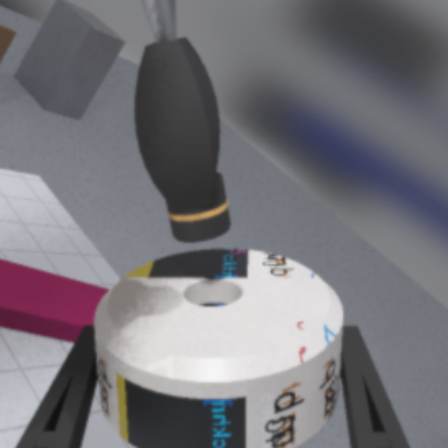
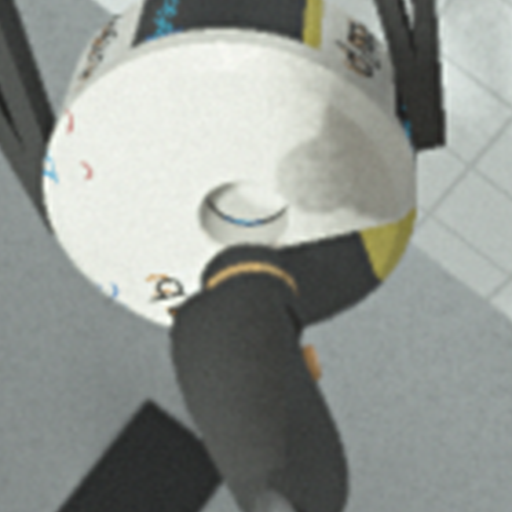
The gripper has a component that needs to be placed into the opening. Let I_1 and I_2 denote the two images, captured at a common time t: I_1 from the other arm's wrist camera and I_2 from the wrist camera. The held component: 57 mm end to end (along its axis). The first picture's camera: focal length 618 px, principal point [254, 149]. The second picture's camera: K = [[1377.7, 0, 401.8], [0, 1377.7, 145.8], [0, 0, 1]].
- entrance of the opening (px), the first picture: [212, 291]
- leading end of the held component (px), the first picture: [202, 231]
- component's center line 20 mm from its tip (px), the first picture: [179, 111]
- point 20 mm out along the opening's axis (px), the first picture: [211, 178]
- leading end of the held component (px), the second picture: [246, 277]
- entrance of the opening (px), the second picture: [244, 218]
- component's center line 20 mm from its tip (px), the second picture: [264, 419]
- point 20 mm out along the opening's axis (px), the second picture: [227, 346]
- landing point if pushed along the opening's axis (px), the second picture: [254, 209]
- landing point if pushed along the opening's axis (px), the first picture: [203, 293]
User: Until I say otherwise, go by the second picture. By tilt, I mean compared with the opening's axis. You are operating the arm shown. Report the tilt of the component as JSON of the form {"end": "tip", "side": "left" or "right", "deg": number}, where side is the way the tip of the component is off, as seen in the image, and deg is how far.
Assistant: {"end": "tip", "side": "left", "deg": 9}
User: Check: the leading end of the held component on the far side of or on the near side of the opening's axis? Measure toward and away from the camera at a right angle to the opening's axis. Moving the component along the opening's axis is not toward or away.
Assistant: near side
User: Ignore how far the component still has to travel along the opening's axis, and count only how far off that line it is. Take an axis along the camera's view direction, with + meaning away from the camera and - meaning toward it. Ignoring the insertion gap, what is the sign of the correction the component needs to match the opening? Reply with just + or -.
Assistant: +
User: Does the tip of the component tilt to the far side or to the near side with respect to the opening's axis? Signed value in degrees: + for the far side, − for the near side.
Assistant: 2
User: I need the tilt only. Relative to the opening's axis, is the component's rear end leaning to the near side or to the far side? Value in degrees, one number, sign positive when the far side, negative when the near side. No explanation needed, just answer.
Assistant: -2
